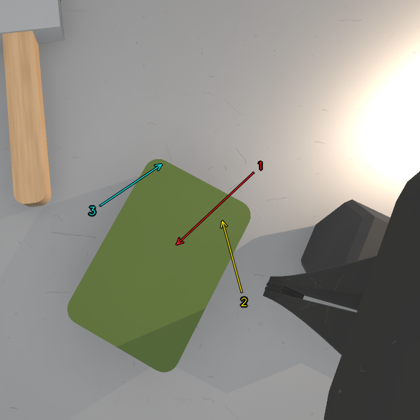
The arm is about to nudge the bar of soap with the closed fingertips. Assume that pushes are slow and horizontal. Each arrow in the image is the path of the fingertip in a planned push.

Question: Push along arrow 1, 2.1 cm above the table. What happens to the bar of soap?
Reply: It slides along with almost no turn.
